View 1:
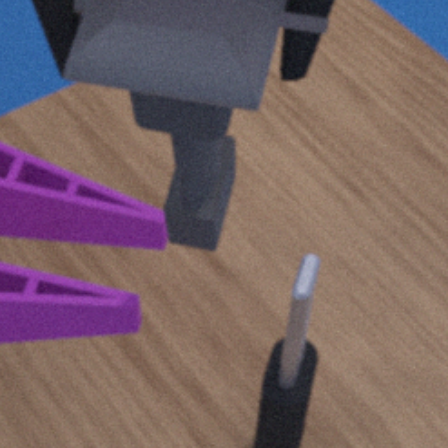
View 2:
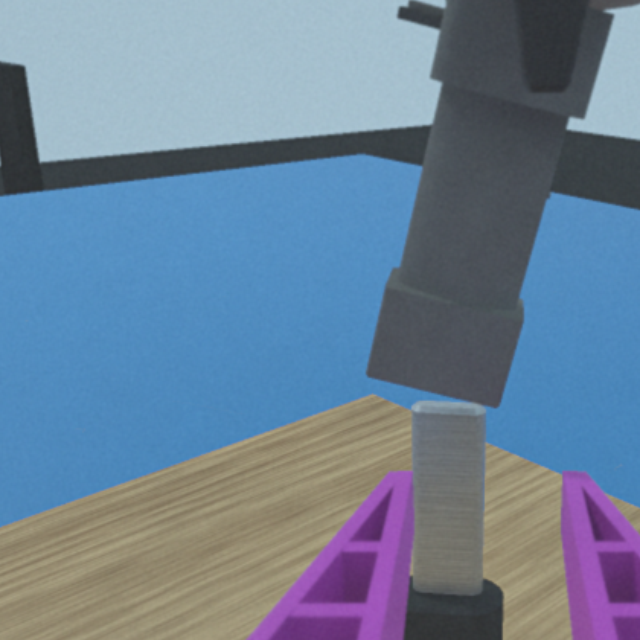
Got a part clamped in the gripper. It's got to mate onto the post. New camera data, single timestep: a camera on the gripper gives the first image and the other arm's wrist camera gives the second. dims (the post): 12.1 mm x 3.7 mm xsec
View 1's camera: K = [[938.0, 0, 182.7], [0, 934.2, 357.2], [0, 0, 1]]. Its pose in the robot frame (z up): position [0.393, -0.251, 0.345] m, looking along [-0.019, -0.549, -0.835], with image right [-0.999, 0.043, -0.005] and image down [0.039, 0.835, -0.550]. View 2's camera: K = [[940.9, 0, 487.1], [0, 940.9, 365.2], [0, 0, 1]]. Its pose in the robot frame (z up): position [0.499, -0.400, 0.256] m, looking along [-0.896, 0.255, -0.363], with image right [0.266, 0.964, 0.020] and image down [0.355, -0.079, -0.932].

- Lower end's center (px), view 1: [202, 207]
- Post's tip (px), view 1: [306, 273]
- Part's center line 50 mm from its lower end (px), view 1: [186, 34]
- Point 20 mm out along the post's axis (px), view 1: [318, 206]
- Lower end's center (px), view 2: [434, 379]
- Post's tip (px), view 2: [448, 404]
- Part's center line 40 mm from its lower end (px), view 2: [511, 78]
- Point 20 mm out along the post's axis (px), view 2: [449, 284]
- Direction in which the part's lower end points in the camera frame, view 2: [-0.25, 0.90, 0.36]
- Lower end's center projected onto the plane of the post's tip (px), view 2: [434, 467]
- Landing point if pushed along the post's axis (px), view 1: [202, 251]
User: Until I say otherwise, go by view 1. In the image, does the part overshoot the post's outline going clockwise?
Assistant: No.
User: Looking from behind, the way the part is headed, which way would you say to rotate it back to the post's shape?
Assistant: Clockwise.
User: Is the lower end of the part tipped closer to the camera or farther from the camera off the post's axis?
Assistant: Farther
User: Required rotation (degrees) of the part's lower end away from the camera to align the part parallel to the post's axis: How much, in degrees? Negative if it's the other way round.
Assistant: -13
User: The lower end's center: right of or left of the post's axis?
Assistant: Left
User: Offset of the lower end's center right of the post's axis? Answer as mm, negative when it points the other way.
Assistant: -21.6
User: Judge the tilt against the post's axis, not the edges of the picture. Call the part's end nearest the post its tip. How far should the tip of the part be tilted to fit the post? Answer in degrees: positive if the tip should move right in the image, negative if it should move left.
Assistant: -2°
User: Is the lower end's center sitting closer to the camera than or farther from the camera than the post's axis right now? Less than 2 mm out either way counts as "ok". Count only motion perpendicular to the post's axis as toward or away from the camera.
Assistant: Farther
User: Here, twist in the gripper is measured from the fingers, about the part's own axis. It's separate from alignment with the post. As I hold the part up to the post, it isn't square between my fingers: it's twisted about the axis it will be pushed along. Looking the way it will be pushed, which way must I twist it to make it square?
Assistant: Counterclockwise
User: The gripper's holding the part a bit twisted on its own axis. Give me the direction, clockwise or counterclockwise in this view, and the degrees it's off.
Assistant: Clockwise, 14°
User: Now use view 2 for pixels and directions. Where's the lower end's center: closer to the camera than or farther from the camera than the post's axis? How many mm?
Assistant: Closer, 21.8 mm
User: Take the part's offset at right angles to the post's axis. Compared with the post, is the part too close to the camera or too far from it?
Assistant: Too close
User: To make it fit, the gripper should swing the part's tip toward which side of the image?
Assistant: Right
